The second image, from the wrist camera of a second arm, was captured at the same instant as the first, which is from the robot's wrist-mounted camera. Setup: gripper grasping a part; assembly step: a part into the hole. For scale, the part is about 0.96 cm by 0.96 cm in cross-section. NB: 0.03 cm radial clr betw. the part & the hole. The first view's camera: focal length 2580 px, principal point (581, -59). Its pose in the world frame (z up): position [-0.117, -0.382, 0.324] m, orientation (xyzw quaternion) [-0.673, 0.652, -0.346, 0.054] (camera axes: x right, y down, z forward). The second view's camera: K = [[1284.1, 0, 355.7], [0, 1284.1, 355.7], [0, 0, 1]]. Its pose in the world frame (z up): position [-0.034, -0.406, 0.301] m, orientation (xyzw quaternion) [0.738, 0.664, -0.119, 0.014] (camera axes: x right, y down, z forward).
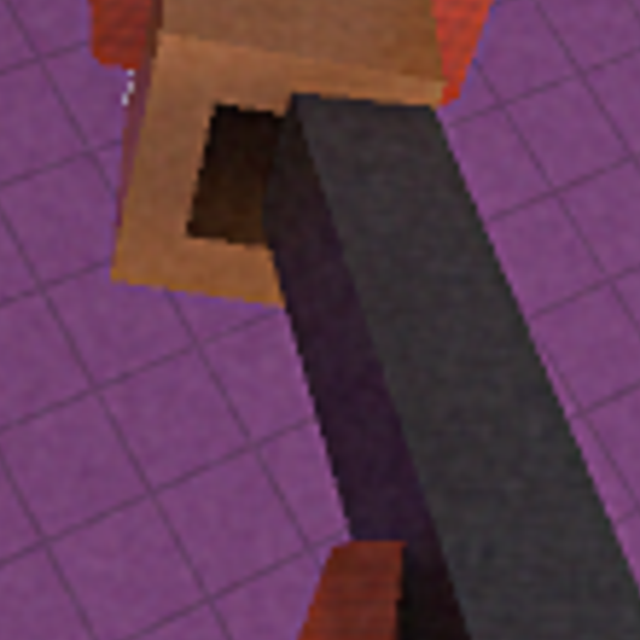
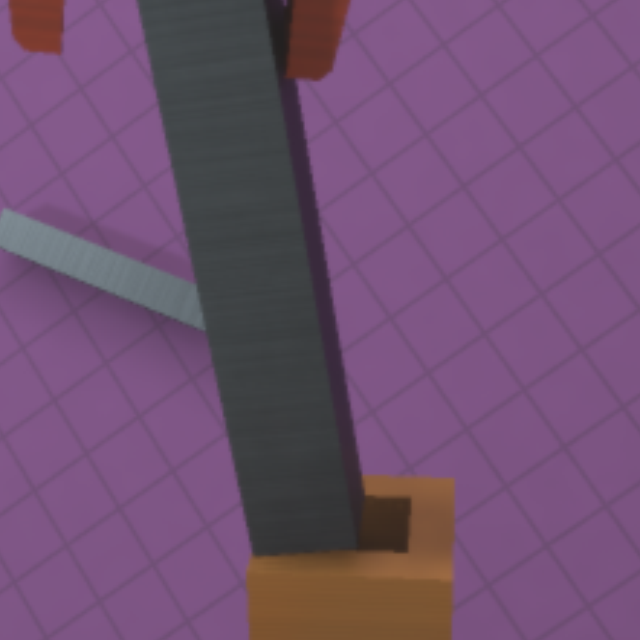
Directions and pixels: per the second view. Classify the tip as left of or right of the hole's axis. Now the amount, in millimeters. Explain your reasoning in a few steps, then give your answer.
Tip at (311, 526), hole at (356, 522)
Gap along the axis ≈ 1.1 mm
Pushed straight in, it lands at (311, 536)
Its miss has a component of 45.7 px left
Scale that way ≈ 10.51 px/mm
Offset = 45.7 / 10.51 = 4.3 mm
Answer: left, 4.3 mm

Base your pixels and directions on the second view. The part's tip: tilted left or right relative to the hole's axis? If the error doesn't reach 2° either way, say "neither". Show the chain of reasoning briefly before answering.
Tip at (311, 526)
30 mm back along its center line: (254, 222)
If it were straight, that would be at (305, 220)
The difference has a component of 51.0 px left
At about 11.84 px/mm, that's 51.0 / 11.84 = 4.3 mm
Its back end leans asin(4.3 / 30) = 8° that way, so its tip points right
Answer: right

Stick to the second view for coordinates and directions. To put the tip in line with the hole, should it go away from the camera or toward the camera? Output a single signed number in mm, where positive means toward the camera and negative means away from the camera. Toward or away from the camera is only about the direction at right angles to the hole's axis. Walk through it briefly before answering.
The second view: tip at (311, 526), hole at (356, 522)
The first view: tip at (346, 161), hole at (275, 182)
Let g be the gap along the axis, d the offset away from the second view's camera, and s the offset to the right in the second view
s ≈ -4.3 mm
In the second view it looks -0.4 mm out along the axis: 0.86 g + 0.52 d + 0.01 s = -0.4
In the first view it looks -1.2 mm out along the axis: 0.49 g + 0.87 d - 0.11 s = -1.2
Solving: g = 1.1 mm, d = -2.6 mm
Answer: -2.6
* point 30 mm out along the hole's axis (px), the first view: (280, 446)
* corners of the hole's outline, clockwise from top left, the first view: (213, 101), (367, 127), (335, 259), (184, 236)
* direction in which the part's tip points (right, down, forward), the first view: [-0.26, -0.42, 0.87]
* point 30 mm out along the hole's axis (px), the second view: (356, 223)
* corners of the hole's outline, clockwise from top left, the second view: (309, 493), (411, 497), (408, 552), (298, 548)
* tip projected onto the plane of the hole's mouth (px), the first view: (345, 153)

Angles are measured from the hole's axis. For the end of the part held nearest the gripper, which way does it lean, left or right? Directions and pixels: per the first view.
right

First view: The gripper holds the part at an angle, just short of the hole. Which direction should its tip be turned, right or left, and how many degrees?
Right, 8 degrees
